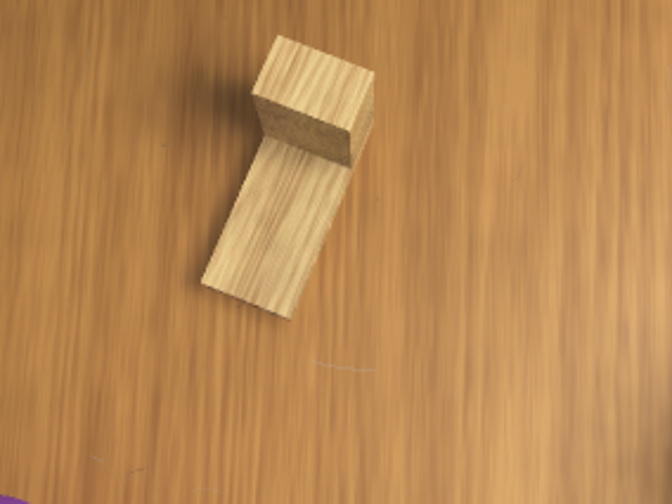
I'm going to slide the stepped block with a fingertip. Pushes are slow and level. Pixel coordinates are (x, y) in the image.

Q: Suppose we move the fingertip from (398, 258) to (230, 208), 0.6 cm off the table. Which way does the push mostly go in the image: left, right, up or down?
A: left

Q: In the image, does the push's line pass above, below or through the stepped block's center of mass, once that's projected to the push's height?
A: Below it

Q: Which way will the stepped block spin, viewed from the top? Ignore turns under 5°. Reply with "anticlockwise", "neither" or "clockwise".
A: clockwise
